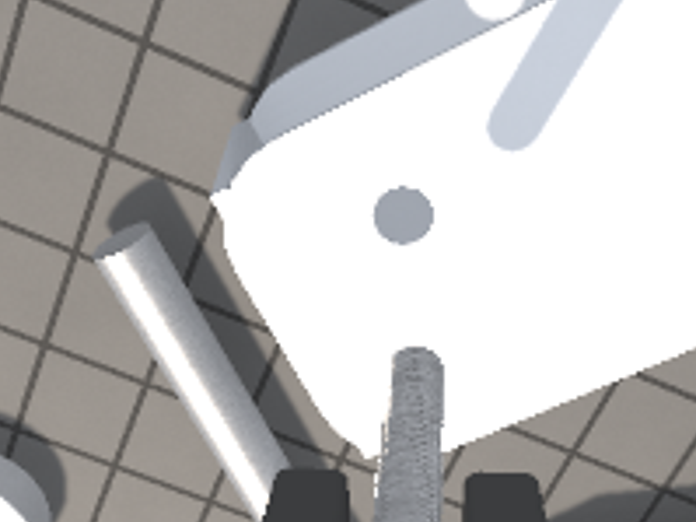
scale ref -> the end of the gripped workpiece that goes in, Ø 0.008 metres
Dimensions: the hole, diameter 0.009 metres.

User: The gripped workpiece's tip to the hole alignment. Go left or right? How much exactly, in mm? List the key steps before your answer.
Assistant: Tip at [415, 370], hole at [403, 218]
Gap along the axis ≈ 28.4 mm
Pushed straight in, it lands at [418, 278]
Its miss has a component of 16.8 px right
Scale that way ≈ 6.79 px/mm
Offset = 16.8 / 6.79 = 2.5 mm
Final answer: 2.5 mm left
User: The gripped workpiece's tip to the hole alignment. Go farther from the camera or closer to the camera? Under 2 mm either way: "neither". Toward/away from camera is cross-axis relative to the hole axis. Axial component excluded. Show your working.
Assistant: Tip at [415, 370], hole at [403, 218]
Gap along the axis ≈ 28.4 mm
Pushed straight in, it lands at [418, 278]
Its miss has a component of 60.0 px farther from the camera
Scale that way ≈ 6.38 px/mm
Offset = 60.0 / 6.38 = 9.4 mm
Final answer: Closer
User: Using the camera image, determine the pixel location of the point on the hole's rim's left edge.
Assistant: [372, 217]
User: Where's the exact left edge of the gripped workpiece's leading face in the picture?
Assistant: [387, 369]
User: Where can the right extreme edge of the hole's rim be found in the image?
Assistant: [434, 219]
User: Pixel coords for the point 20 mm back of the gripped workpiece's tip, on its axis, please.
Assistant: [411, 448]
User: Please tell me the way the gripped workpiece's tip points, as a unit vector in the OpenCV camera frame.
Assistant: [0.06, -0.61, 0.79]
